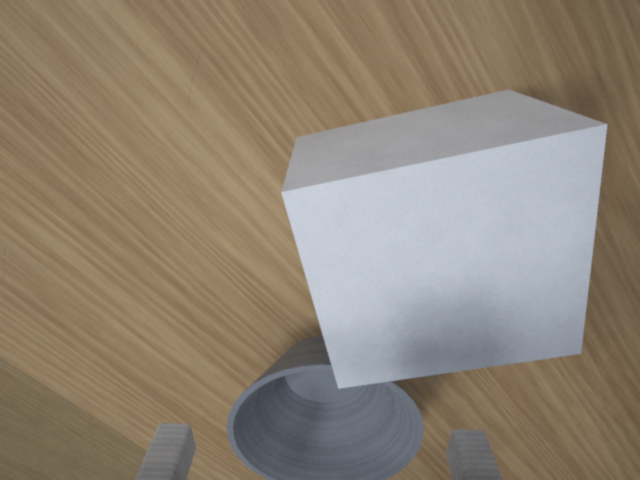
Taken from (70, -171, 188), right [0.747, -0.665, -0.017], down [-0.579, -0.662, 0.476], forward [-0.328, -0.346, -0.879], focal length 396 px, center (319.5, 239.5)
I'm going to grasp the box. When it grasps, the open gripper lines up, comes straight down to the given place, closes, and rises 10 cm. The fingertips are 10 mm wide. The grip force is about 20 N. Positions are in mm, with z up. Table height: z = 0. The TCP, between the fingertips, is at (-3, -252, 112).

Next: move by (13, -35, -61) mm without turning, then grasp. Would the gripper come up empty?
Yes

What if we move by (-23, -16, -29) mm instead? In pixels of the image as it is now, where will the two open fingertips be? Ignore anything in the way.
(208, 414) and (400, 418)

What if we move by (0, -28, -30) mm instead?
(271, 400) and (466, 404)

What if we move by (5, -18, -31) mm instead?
(263, 380) and (463, 385)

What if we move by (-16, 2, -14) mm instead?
(171, 417) and (393, 421)

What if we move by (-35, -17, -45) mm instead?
(204, 396) and (375, 400)
